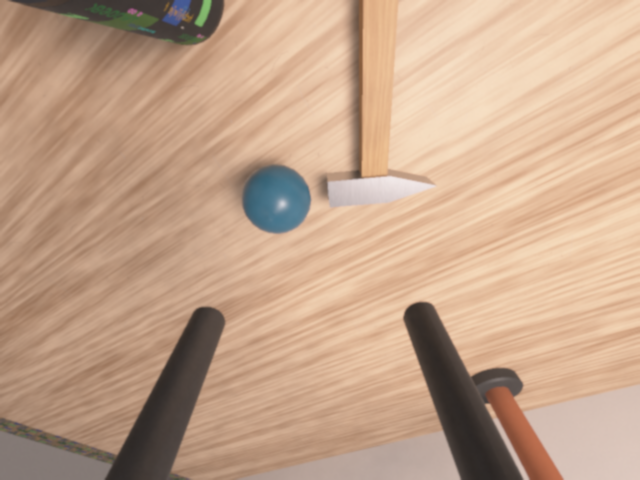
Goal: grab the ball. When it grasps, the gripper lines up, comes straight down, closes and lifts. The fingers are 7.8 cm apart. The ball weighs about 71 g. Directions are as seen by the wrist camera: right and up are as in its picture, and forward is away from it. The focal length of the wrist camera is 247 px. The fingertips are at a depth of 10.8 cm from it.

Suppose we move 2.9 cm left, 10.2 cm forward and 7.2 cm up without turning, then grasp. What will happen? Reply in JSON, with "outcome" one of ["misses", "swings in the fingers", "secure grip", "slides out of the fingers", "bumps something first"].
{"outcome": "secure grip"}
